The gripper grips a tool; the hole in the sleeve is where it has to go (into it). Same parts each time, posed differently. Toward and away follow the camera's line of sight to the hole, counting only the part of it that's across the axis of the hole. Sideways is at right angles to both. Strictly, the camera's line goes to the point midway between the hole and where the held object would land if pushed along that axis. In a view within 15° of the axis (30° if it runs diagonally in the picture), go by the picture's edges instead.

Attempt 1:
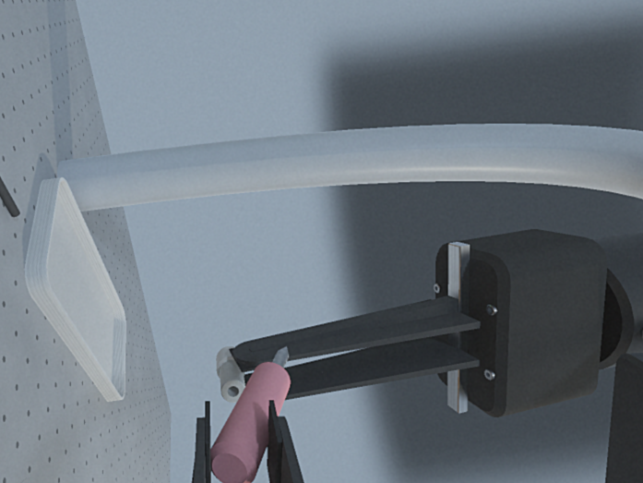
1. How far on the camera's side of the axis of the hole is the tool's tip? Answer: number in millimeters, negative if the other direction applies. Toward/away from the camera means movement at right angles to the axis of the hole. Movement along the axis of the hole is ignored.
18.5
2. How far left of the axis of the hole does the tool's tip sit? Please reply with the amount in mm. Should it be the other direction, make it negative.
-26.5
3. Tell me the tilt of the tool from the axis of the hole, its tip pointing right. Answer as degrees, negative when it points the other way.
20

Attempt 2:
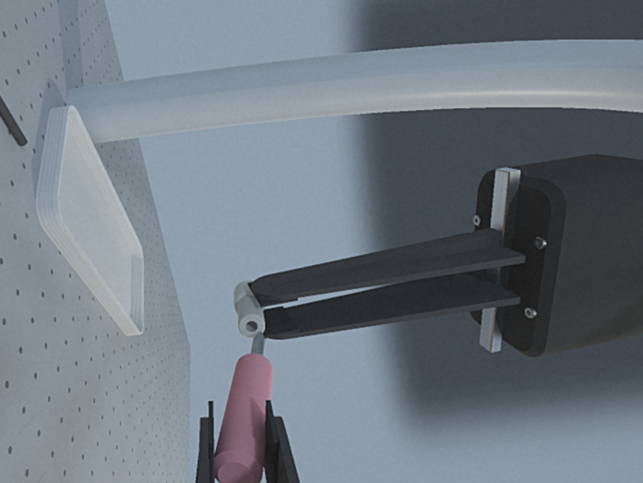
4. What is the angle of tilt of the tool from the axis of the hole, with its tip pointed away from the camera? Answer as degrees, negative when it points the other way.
2
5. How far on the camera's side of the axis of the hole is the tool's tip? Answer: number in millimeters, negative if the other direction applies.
-2.7
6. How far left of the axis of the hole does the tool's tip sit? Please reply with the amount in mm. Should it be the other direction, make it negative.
-3.5
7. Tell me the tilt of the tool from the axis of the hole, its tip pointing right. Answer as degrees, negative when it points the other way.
9

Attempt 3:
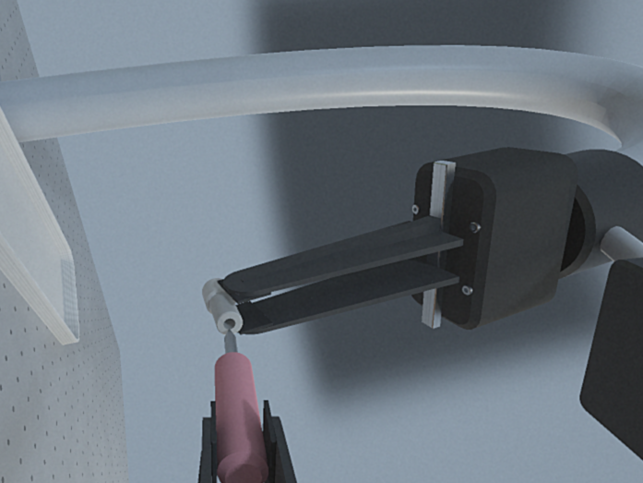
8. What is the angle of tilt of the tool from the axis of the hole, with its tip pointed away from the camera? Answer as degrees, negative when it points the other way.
3
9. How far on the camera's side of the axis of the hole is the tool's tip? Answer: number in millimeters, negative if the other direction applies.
-2.4
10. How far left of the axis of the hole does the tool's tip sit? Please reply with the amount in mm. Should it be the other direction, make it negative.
1.0
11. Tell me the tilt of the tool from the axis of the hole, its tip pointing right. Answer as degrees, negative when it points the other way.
8

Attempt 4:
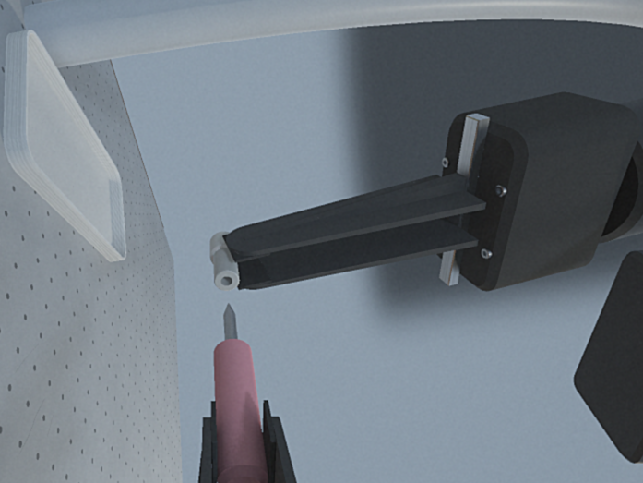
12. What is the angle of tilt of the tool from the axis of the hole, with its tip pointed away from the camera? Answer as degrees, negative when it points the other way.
0
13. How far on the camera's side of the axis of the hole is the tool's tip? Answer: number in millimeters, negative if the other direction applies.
1.1
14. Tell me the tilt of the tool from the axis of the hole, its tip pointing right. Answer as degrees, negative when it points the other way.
0

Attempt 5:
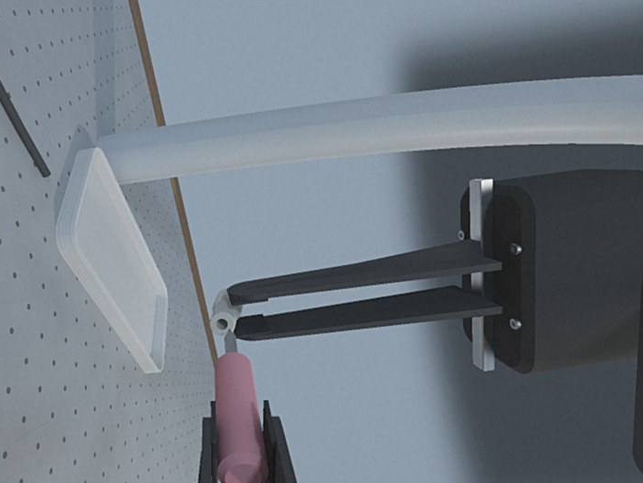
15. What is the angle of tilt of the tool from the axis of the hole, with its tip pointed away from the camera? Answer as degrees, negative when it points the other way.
-5
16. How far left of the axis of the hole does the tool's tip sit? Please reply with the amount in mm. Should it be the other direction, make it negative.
-3.6
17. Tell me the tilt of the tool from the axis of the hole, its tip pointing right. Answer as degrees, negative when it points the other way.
-10
